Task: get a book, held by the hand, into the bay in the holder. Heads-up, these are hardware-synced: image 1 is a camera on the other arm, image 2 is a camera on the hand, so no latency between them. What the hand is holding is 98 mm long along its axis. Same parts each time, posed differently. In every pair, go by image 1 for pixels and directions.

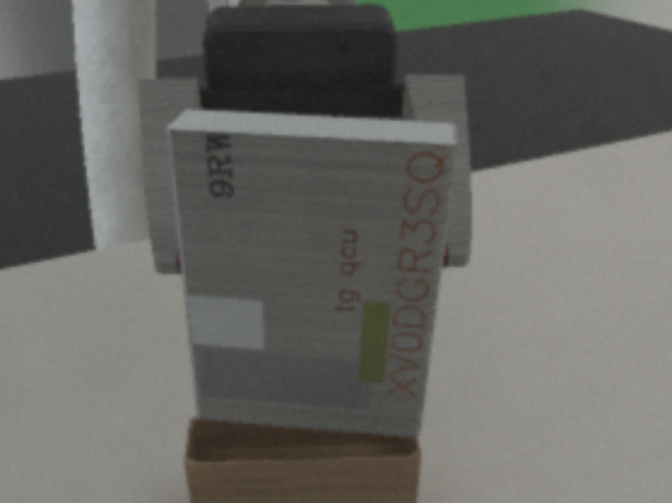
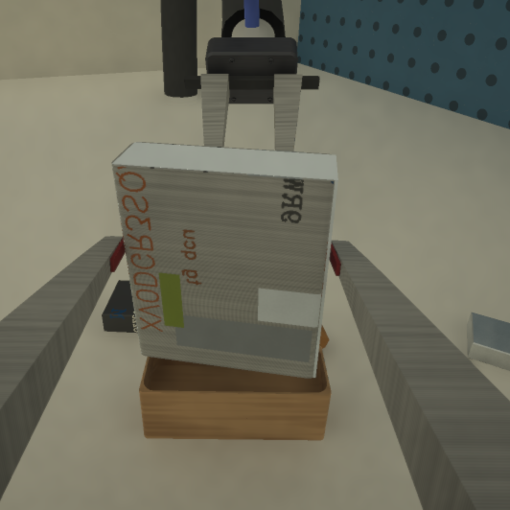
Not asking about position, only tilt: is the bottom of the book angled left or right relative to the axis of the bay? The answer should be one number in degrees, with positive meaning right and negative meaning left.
-1
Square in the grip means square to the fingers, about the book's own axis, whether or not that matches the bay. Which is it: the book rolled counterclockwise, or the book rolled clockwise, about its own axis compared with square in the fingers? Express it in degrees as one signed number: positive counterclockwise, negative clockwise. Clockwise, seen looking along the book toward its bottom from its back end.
-9
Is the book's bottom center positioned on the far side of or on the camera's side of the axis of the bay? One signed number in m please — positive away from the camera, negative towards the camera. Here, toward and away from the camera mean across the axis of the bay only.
-0.001
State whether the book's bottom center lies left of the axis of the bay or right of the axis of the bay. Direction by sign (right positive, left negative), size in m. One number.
+0.003
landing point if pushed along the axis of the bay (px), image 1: (311, 437)

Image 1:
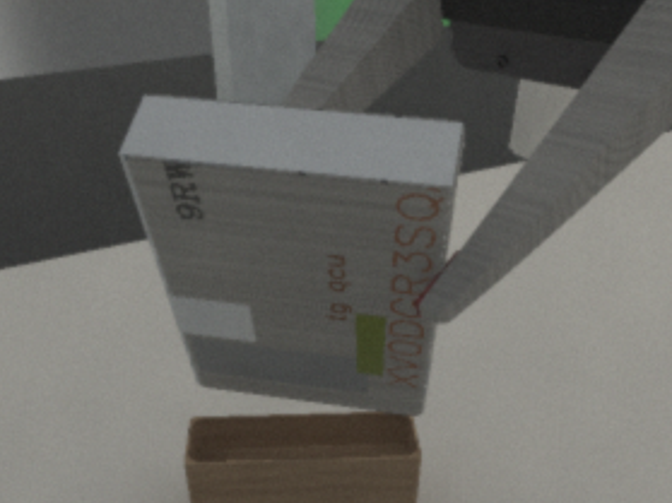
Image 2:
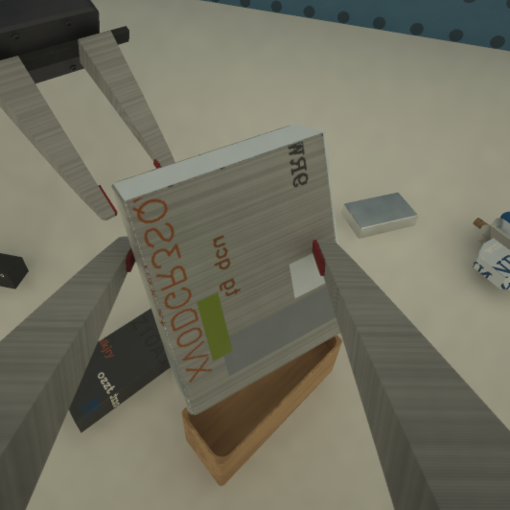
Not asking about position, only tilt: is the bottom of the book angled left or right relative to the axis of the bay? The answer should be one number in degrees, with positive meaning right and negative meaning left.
+3
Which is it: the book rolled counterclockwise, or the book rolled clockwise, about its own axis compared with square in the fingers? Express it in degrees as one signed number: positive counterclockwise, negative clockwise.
+27
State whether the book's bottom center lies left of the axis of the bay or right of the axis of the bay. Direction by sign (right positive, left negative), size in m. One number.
+0.005
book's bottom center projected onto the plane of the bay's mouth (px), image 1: (314, 435)

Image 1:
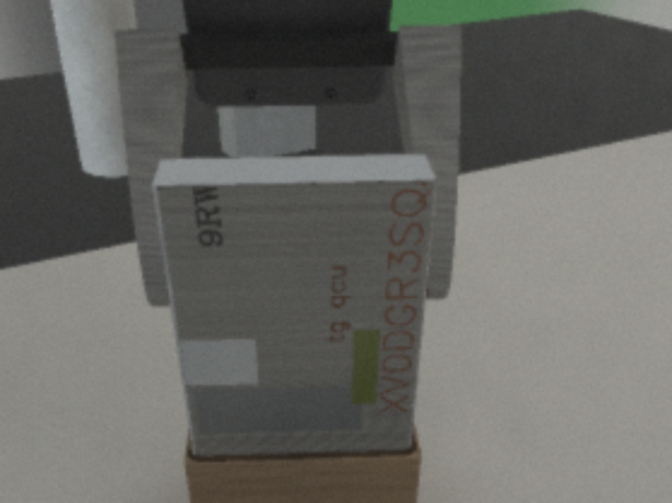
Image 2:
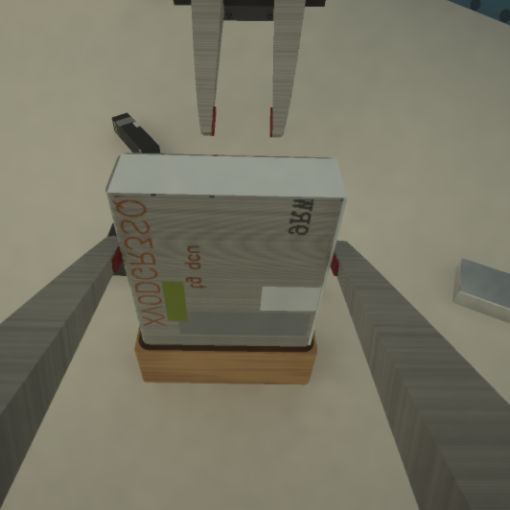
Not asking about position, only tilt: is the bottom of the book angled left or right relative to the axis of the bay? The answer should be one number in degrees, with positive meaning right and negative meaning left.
0
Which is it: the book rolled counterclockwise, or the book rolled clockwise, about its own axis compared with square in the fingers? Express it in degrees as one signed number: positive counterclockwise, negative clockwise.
0
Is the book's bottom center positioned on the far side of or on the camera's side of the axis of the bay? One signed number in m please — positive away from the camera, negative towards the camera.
0.000
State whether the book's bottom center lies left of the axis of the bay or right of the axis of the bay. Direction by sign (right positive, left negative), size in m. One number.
0.000
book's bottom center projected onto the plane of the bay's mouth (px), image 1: (302, 436)

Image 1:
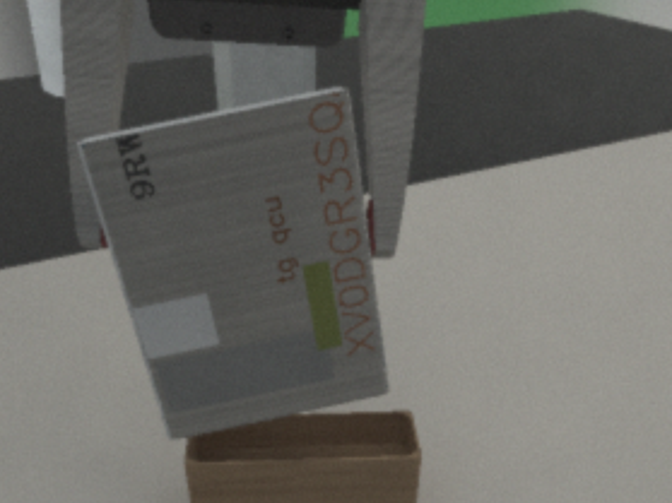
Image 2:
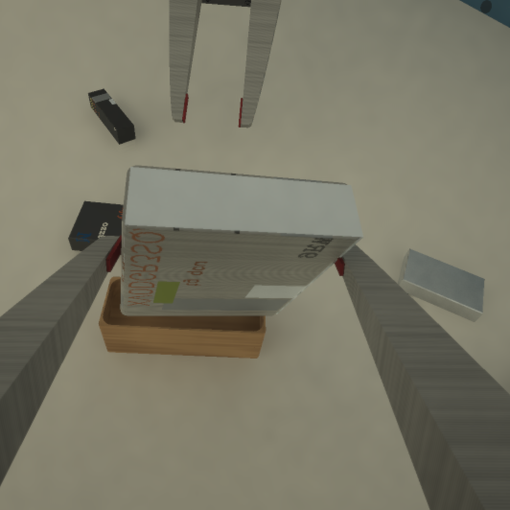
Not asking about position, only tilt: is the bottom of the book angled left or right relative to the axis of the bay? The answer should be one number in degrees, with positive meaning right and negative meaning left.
+9
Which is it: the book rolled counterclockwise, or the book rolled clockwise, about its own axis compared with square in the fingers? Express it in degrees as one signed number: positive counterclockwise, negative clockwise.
+4
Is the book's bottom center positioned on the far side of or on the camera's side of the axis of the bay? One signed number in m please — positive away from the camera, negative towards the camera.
+0.001
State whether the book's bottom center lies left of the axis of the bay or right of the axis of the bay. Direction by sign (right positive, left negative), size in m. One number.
-0.009
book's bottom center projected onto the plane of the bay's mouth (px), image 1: (279, 435)

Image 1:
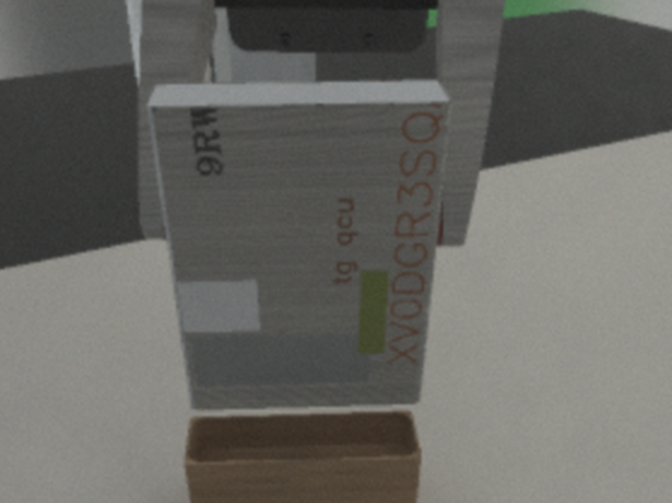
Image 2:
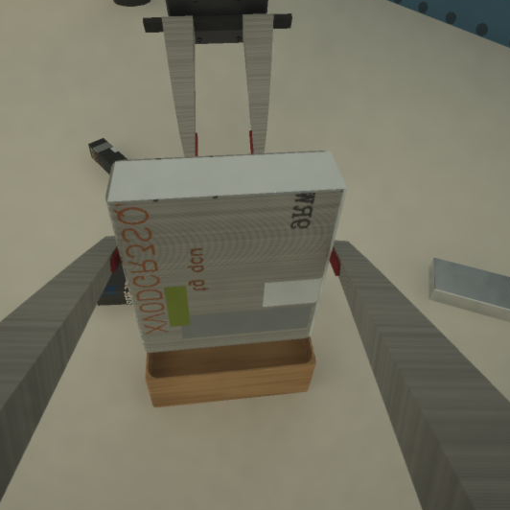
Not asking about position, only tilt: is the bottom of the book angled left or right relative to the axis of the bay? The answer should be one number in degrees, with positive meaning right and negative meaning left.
0
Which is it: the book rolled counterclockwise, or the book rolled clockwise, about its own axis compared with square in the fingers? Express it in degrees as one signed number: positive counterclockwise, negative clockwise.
+6
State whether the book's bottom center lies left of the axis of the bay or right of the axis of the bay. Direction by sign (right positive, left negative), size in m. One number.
+0.002
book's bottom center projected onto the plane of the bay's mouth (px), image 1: (306, 436)

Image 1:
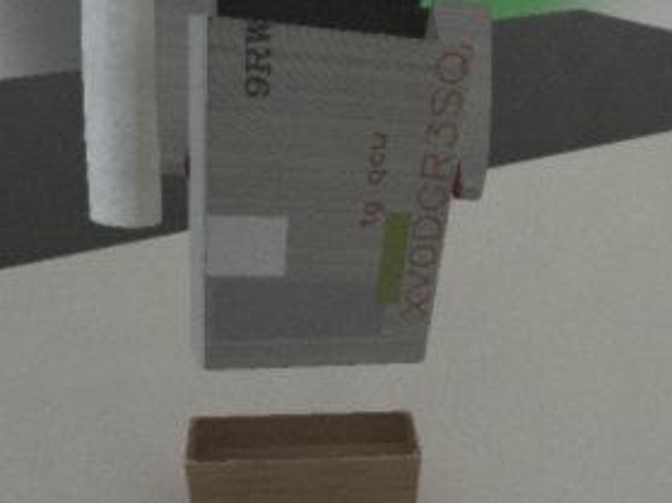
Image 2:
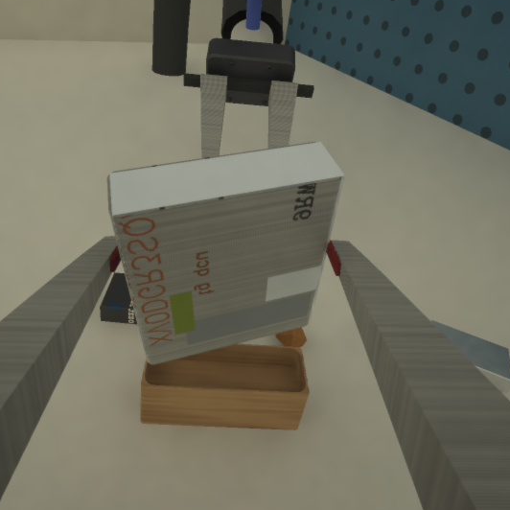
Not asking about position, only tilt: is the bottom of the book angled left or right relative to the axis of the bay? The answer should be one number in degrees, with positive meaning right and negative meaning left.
-5
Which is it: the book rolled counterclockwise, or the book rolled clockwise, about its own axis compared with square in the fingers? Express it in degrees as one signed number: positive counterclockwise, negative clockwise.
+16
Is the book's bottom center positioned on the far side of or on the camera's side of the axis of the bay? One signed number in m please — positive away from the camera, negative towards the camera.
+0.002
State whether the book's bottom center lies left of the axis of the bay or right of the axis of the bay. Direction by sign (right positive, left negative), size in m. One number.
+0.003
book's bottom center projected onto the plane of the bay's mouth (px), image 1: (311, 432)
